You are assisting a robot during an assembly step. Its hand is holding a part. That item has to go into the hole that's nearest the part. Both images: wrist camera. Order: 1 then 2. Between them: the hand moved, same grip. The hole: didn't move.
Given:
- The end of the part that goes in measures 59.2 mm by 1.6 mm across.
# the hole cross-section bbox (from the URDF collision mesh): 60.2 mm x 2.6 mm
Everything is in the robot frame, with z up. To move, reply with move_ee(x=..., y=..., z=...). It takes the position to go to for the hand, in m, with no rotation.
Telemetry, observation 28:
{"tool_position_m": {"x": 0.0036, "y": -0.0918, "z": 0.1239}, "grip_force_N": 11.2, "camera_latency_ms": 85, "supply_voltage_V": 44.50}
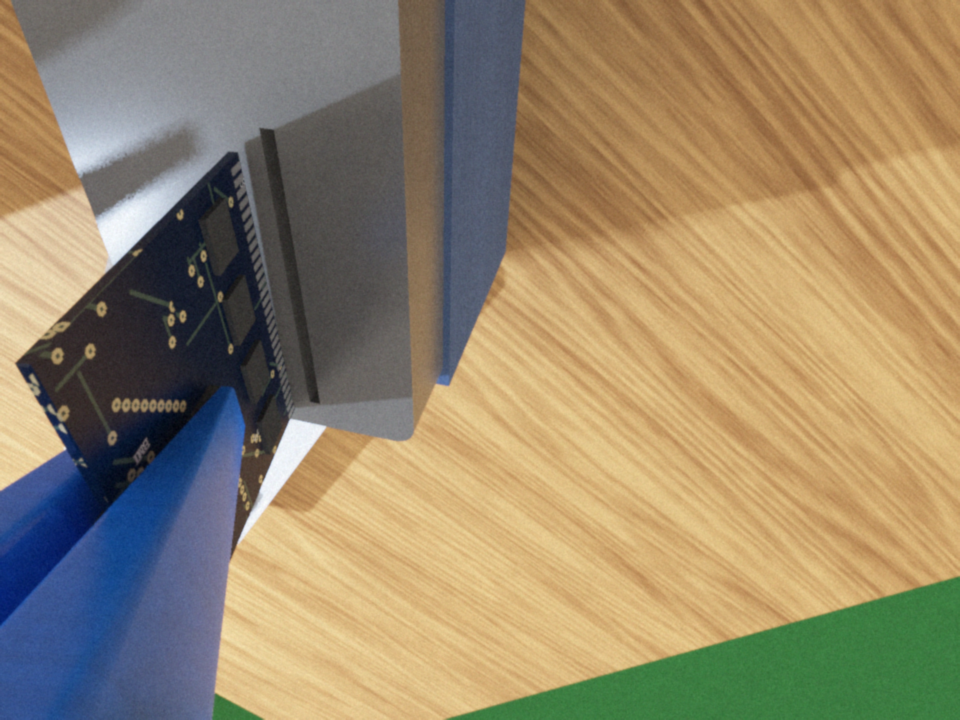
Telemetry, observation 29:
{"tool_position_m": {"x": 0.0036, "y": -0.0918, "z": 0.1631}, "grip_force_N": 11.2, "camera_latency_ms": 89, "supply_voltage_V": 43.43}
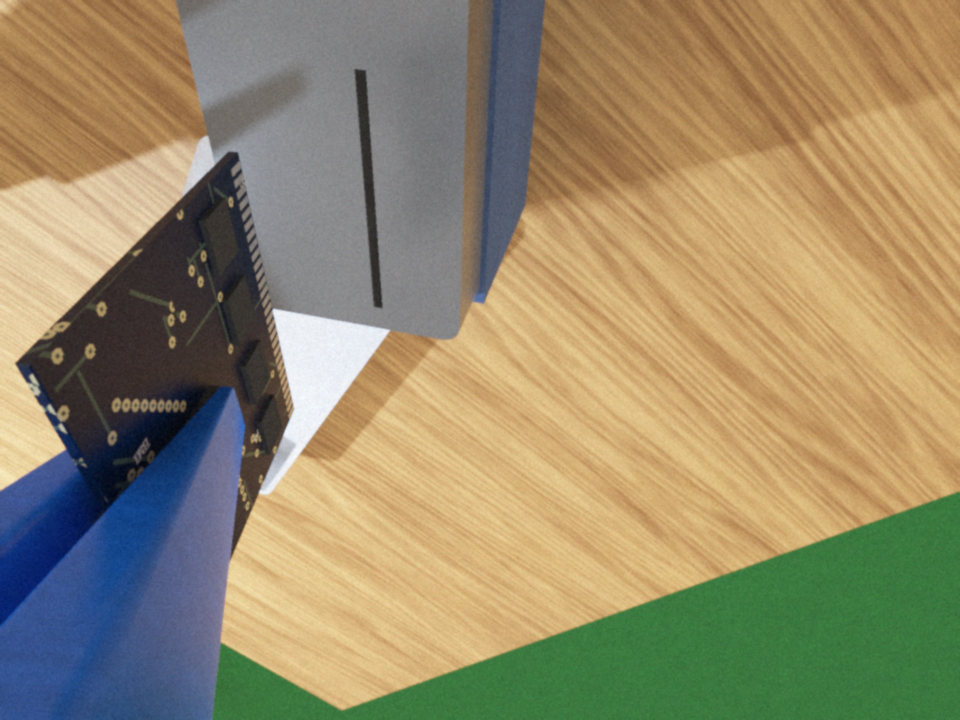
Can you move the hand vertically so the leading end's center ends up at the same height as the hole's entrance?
move_ee(x=0.0036, y=-0.0918, z=0.1230)
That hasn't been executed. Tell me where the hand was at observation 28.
{"x": 0.0036, "y": -0.0918, "z": 0.1239}
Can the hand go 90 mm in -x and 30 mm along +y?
move_ee(x=-0.0864, y=-0.0618, z=0.1631)
